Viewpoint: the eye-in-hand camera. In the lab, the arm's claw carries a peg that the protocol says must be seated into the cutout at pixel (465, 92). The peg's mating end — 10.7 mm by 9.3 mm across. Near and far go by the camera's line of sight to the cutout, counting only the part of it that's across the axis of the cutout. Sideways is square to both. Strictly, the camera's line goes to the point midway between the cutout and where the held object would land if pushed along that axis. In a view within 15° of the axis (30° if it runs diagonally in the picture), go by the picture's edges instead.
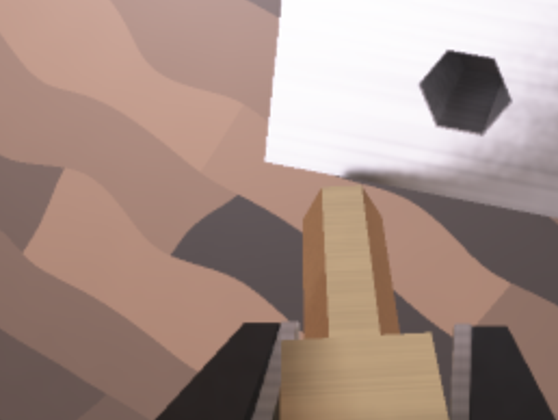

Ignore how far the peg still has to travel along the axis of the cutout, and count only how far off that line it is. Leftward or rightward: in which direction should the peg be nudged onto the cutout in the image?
Rightward
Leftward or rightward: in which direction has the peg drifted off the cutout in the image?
Leftward
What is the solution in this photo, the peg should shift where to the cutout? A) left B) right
B
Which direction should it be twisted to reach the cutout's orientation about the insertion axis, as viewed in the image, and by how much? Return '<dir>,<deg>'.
clockwise,8
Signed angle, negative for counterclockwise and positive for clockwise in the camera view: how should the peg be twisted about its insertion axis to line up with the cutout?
8°
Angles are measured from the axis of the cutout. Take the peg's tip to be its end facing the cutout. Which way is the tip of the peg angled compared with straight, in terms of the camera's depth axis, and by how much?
Away from the camera, 7°
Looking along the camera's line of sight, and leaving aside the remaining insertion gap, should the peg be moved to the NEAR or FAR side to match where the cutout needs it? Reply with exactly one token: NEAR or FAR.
NEAR
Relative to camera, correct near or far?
Near
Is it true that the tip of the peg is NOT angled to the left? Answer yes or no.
no
